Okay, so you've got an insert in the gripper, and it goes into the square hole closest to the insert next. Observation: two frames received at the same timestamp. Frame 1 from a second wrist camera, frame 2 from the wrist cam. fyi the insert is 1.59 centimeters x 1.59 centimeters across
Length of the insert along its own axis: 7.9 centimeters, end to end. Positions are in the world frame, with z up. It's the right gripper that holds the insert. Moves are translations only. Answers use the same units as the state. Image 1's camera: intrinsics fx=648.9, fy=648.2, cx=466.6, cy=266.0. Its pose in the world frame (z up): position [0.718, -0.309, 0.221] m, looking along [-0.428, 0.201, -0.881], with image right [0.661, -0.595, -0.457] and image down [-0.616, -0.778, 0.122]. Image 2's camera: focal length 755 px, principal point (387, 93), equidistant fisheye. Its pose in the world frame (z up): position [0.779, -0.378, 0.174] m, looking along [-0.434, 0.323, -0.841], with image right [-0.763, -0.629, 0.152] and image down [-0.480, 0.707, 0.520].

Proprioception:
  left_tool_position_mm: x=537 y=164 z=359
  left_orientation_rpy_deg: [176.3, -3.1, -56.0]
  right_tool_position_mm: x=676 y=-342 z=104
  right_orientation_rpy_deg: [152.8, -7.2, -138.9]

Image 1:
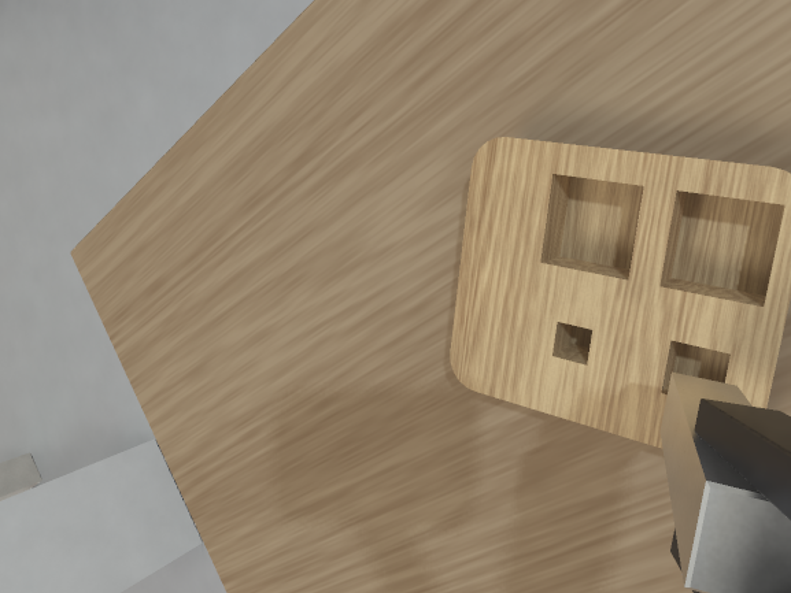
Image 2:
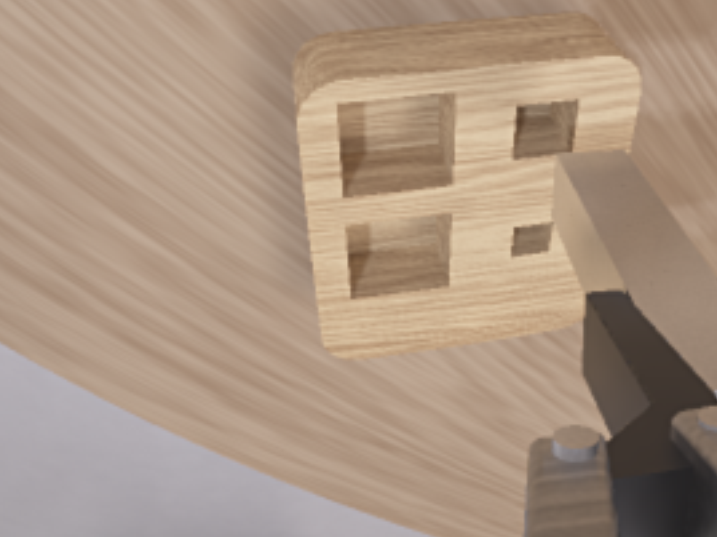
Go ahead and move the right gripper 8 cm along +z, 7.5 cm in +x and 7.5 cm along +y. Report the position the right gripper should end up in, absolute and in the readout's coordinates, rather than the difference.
x=751 y=-267 z=184
